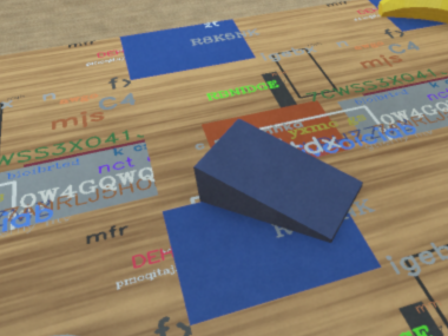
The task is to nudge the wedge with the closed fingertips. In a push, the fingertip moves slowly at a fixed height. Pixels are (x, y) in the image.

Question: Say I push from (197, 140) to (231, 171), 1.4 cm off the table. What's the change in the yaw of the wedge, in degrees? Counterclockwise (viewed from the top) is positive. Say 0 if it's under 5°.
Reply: 13
